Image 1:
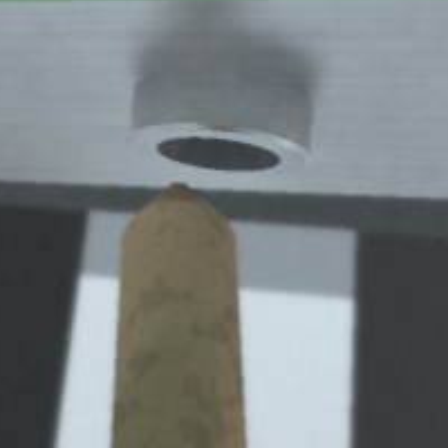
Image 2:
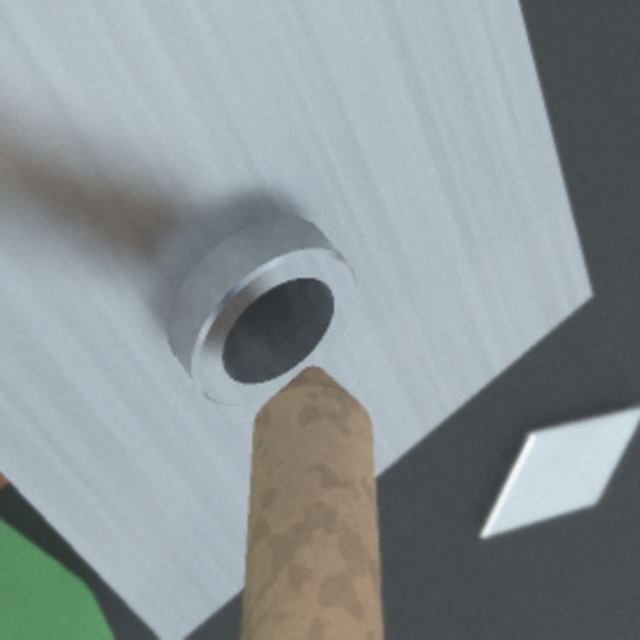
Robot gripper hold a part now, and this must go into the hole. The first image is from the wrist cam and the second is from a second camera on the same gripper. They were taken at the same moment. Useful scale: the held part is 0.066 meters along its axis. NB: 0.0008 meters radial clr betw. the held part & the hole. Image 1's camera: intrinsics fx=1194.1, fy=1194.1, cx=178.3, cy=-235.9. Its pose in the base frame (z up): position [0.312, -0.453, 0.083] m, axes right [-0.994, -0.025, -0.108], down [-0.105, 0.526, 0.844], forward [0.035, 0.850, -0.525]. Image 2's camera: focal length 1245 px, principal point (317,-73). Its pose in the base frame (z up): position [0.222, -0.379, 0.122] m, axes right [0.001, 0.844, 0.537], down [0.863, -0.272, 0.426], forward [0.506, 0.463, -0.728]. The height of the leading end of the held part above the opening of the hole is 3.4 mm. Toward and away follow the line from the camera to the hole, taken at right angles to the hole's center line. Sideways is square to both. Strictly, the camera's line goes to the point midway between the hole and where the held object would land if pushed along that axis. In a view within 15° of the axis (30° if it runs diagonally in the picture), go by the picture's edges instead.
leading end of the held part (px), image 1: (178,191)
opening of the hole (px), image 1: (218,154)
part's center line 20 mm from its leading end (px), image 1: (178,386)
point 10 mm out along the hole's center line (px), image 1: (207,269)
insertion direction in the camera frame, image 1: [0.11, -0.84, 0.53]
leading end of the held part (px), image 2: (313,375)
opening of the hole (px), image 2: (279,331)
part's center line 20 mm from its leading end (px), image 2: (312,579)
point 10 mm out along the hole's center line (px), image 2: (341,411)
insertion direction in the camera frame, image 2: [-0.54, -0.43, 0.73]
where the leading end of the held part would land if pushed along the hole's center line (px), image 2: (293,350)
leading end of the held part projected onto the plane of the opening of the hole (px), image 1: (182,154)

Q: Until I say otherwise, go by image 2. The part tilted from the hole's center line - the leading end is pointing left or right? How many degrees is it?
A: right, 27 degrees

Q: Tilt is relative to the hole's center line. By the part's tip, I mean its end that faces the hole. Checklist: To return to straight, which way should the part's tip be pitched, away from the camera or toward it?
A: The tip should be pitched 19° toward the camera.

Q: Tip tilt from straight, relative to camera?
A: 19° away from the camera.

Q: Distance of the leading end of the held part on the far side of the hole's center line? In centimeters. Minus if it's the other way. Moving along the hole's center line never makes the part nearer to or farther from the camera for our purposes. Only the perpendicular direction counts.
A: 0.36

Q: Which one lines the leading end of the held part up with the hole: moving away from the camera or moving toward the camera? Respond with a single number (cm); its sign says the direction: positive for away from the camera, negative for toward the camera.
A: -0.36

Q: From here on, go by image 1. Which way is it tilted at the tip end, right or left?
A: left
